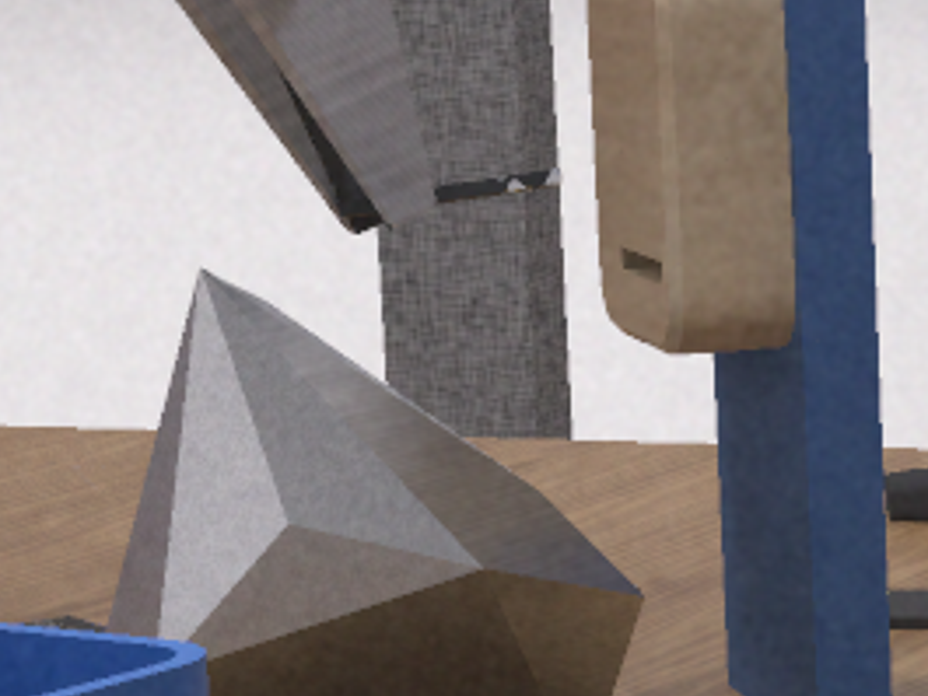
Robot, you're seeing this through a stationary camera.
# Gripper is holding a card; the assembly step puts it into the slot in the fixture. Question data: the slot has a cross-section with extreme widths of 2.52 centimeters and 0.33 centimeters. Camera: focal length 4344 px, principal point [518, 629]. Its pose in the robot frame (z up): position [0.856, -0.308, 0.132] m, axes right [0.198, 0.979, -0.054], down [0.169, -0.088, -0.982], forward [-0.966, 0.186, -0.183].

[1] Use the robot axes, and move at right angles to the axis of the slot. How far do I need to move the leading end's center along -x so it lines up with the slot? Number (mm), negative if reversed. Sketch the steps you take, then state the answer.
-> Move down in the image ≈ 13.6 mm, along [0.09, 0.00, -1.00]
Move farther from the camera ≈ -11.8 mm, along [-1.00, 0.00, -0.09]
x: 13.6 × 0.09 + -11.8 × -1.0 = 13.0 mm
So: -13.0

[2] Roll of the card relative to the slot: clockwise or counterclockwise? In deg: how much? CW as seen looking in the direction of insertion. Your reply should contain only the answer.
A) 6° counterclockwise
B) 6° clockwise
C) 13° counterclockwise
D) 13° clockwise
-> A

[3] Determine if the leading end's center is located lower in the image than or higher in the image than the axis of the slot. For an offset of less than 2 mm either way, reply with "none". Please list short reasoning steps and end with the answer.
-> Leading end at [560, 176], slot at [641, 266]
Gap along the axis ≈ 8.4 mm
Pushed straight in, it lands at [617, 172]
Its miss has a component of 94.7 px up in the image
Scale that way ≈ 6.99 px/mm
Offset = 94.7 / 6.99 = 13.5 mm
So: higher

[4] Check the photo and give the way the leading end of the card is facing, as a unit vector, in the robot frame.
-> [0.18, 0.98, 0.10]

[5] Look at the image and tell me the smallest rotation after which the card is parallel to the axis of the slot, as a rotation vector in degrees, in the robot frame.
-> [-6, 0, 10]

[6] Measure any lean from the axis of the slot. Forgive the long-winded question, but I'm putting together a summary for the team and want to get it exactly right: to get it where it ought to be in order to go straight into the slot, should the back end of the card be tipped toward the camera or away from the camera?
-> Toward

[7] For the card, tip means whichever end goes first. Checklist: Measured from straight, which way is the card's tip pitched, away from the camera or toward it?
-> The tip is pitched 11° toward the camera.

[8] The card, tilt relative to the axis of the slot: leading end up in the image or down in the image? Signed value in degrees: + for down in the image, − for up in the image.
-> -5

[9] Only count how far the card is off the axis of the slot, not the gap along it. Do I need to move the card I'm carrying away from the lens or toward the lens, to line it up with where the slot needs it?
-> I need to move it toward the lens.
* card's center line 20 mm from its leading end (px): [423, 198]
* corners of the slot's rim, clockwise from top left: [621, 247], [661, 262], [662, 285], [622, 269]
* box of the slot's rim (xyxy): [621, 247, 662, 285]
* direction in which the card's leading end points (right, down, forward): [0.99, -0.15, -0.01]
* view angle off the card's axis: 89°
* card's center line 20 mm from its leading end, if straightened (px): [424, 186]
